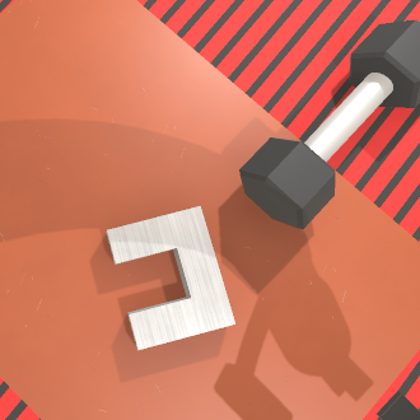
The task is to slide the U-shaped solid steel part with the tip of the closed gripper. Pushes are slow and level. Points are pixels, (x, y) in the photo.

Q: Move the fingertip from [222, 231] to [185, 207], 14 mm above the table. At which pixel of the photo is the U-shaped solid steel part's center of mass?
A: [174, 274]

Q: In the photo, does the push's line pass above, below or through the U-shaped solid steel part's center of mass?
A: Above it

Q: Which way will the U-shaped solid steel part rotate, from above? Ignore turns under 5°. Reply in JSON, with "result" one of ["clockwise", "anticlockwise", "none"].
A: {"result": "anticlockwise"}
